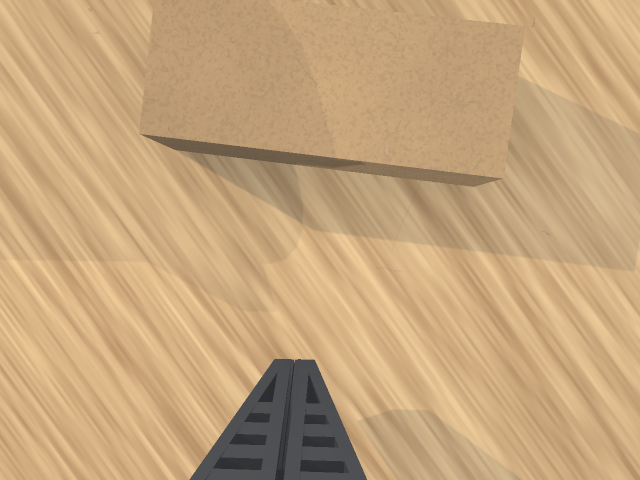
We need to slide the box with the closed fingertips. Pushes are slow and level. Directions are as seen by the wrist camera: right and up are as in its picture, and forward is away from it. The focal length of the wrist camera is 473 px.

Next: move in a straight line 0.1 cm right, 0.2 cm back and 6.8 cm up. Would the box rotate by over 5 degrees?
Yes.
